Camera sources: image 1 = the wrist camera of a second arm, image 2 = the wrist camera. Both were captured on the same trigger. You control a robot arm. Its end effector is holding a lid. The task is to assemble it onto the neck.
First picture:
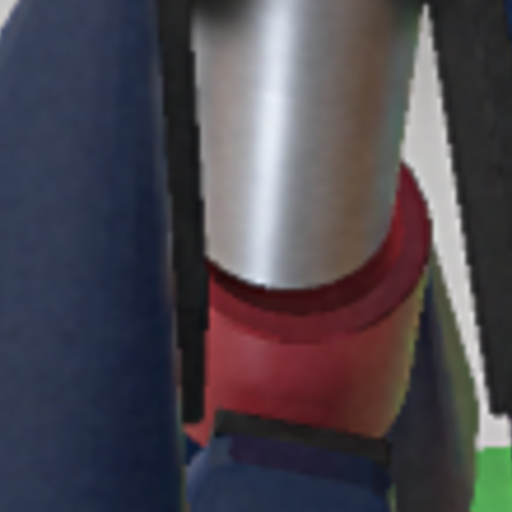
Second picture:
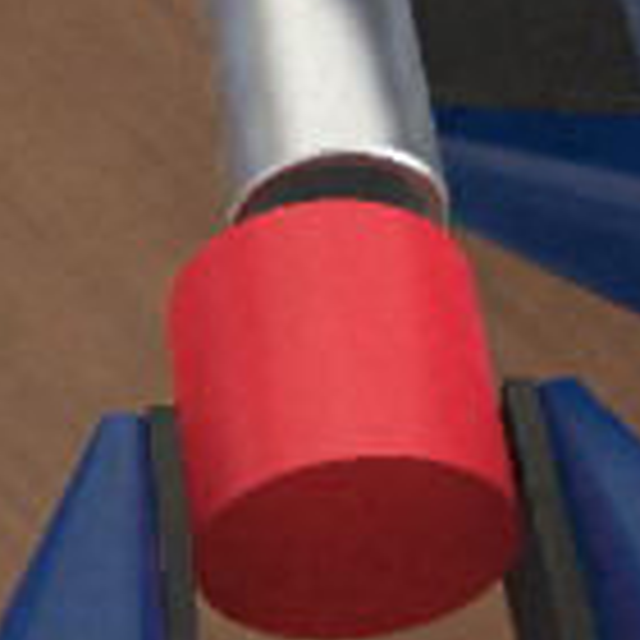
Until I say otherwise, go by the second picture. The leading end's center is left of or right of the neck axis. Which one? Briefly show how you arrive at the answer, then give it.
Leading end at (318, 301), neck at (337, 227)
Gap along the axis ≈ 4.9 mm
Pushed straight on, it lands at (309, 236)
Its miss has a component of 29.6 px left
Scale that way ≈ 17.05 px/mm
Offset = 29.6 / 17.05 = 1.7 mm
Answer: left
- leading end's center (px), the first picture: (294, 220)
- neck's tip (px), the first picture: (286, 198)
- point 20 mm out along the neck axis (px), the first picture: (272, 361)
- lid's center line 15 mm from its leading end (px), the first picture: (283, 340)
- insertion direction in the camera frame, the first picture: [-0.01, -0.67, -0.74]
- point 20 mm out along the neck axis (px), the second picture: (381, 508)
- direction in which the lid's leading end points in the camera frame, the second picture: [-0.07, -0.81, 0.59]
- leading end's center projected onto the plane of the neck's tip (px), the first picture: (298, 177)
